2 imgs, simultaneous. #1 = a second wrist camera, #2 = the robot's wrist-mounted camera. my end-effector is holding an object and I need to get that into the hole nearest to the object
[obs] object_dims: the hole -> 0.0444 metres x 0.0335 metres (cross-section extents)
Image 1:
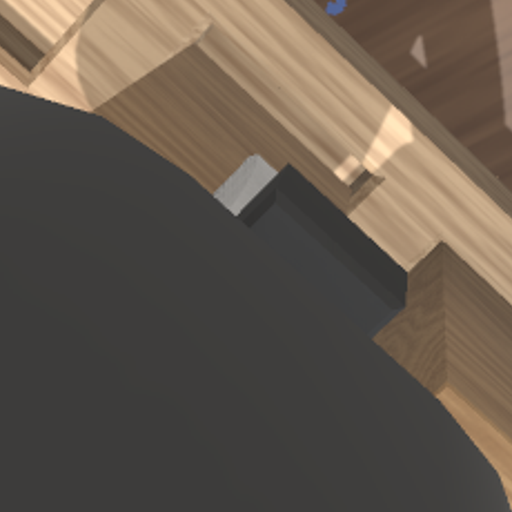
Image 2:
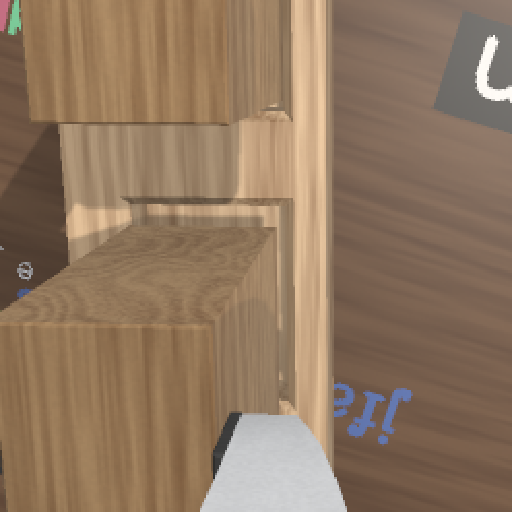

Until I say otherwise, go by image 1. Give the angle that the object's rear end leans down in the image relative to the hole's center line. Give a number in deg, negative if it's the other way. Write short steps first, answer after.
Tip at [222, 170]
10 mm back along its center line: [211, 185]
If it were straight, that would be at [211, 185]
The difference has a component of 0.0 px up in the image
At about 5.16 px/mm, that's 0.0 / 5.16 = 0.0 mm
Its rear end leans asin(0.0 / 10) = 0° that way
So: 0
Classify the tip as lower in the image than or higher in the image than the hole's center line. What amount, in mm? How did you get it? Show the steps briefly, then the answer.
Tip at [222, 170], hole at [236, 160]
Gap along the axis ≈ 8.0 mm
Pushed straight in, it lands at [230, 159]
Its miss has a component of 0.2 px up in the image
Scale that way ≈ 4.74 px/mm
Offset = 0.2 / 4.74 = 0.0 mm
So: 0.0 mm
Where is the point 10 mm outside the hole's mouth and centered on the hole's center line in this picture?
[227, 174]
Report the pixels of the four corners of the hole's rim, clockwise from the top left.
[209, 24], [372, 177], [262, 286], [101, 142]
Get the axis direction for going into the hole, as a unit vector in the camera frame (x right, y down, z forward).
[0.05, -0.27, 0.96]
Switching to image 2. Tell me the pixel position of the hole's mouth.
[209, 307]
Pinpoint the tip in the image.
[206, 322]
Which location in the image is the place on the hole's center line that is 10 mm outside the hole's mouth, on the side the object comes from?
[200, 320]
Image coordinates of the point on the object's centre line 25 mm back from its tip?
[179, 361]
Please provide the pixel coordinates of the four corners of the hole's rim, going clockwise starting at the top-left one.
[128, 206], [284, 207], [287, 403], [140, 400]
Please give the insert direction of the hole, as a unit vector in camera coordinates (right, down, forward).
[0.05, -0.27, 0.96]
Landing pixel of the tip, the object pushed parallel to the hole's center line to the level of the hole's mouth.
[213, 311]
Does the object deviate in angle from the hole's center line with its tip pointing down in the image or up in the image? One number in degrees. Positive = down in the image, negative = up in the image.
0
